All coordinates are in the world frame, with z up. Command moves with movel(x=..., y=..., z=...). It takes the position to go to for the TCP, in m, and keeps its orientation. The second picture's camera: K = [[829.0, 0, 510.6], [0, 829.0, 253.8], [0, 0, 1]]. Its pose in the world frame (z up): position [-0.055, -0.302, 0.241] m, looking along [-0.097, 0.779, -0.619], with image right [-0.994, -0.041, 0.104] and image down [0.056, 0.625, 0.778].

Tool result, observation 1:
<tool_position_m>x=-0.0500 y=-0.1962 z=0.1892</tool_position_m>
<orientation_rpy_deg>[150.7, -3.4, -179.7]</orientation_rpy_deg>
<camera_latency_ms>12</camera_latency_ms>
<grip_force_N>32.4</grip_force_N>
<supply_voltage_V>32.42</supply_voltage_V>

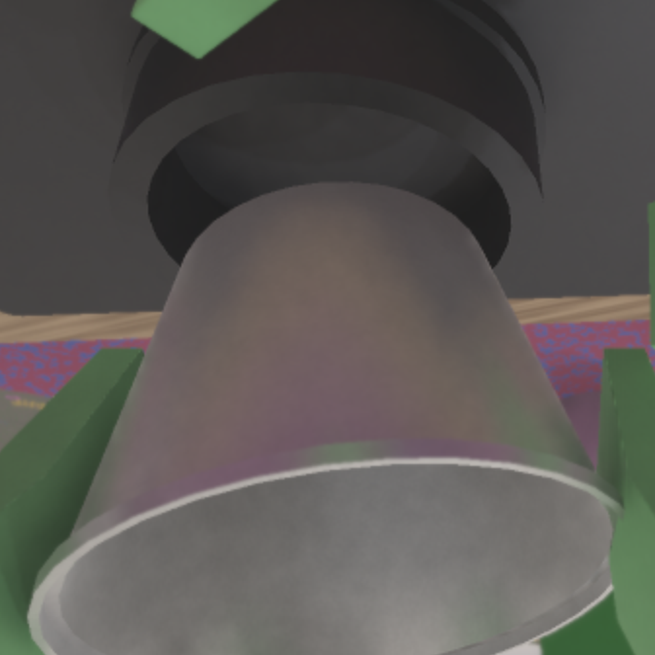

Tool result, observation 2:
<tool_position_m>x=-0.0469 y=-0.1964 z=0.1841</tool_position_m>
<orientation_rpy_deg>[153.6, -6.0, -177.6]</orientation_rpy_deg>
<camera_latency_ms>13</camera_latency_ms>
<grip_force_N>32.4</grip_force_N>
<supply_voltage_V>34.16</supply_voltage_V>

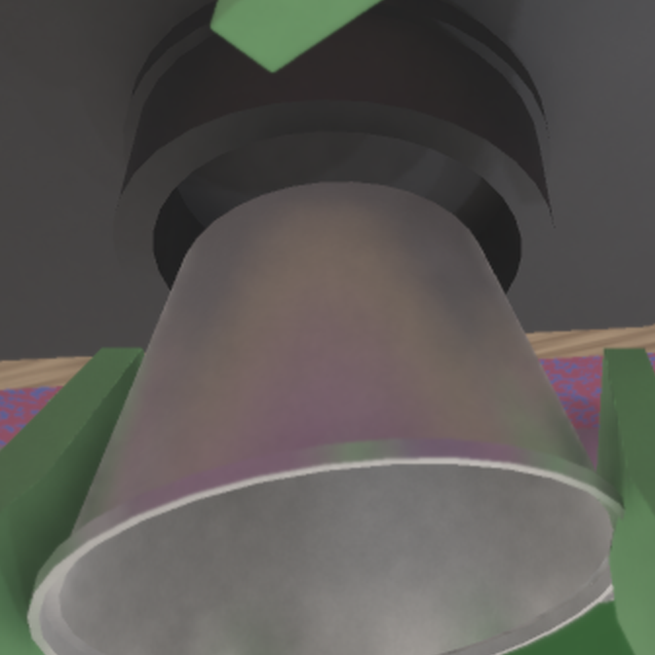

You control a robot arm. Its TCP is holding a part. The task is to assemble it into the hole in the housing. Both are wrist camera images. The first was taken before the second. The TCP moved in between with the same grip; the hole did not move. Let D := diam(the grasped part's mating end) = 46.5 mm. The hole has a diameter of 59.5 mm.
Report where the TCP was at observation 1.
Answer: x=-0.0500 y=-0.1962 z=0.1892

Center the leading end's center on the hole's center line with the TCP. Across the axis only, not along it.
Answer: movel(x=-0.0471, y=-0.1916, z=0.1841)

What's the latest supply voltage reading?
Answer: 34.16 V
